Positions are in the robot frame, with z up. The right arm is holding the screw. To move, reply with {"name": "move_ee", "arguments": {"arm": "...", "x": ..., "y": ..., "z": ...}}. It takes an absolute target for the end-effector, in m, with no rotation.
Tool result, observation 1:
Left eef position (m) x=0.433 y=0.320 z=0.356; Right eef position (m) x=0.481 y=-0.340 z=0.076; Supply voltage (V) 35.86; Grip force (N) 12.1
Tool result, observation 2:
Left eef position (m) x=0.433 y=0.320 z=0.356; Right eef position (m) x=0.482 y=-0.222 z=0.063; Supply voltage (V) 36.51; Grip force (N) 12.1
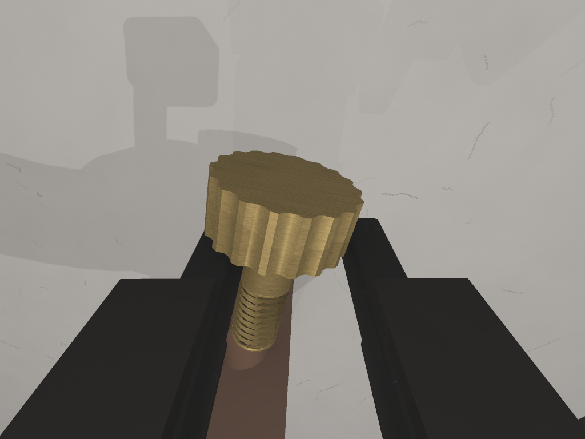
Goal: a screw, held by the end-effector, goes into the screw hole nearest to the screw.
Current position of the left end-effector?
x=0.433 y=0.320 z=0.356

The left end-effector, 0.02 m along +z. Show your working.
Now at x=0.433 y=0.320 z=0.356
Move by x=0.000 y=0.000 z=0.020
x: 0.433 + 0.000 = 0.433
y: 0.320 + 0.000 = 0.320
z: 0.356 + 0.020 = 0.376
Final answer: {"name": "move_ee", "arguments": {"arm": "left", "x": 0.433, "y": 0.320, "z": 0.376}}
